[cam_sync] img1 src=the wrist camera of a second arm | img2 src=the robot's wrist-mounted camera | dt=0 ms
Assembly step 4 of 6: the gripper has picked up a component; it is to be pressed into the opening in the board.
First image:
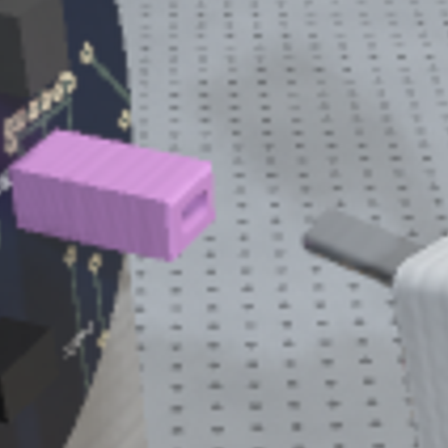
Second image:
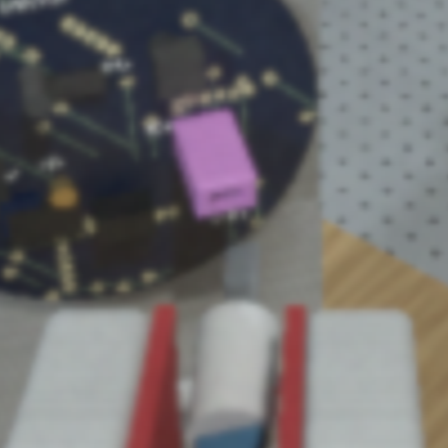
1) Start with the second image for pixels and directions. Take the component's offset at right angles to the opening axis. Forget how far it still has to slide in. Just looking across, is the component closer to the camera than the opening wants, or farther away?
closer
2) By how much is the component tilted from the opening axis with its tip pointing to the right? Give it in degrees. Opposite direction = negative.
+16.5
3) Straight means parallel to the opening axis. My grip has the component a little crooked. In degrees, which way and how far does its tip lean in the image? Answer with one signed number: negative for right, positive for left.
-16.5°
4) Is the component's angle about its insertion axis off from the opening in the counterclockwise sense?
Yes.
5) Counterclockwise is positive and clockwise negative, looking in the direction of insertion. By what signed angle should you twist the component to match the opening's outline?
-18.3°
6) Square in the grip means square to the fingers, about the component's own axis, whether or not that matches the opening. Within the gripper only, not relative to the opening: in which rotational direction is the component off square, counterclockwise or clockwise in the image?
Counterclockwise
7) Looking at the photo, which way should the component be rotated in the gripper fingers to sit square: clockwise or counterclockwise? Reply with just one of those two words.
clockwise
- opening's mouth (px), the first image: [194, 212]
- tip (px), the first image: [318, 228]
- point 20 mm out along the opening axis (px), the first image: [413, 260]
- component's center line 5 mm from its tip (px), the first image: [364, 248]
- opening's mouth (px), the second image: [227, 197]
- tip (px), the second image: [244, 248]
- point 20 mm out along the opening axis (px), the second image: [264, 299]
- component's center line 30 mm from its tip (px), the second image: [231, 434]
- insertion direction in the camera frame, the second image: [-0.29, -0.60, 0.74]
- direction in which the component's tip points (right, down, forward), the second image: [0.00, -0.63, 0.77]
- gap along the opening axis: 11.7 mm
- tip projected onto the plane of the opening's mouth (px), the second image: [222, 191]
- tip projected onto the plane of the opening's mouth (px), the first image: [190, 201]
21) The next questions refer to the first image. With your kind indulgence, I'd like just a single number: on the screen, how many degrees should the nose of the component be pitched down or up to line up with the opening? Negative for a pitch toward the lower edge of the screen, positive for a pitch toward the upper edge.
-8.3°
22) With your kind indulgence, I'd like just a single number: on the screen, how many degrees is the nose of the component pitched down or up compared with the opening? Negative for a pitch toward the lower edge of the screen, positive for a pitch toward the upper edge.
+8.3°
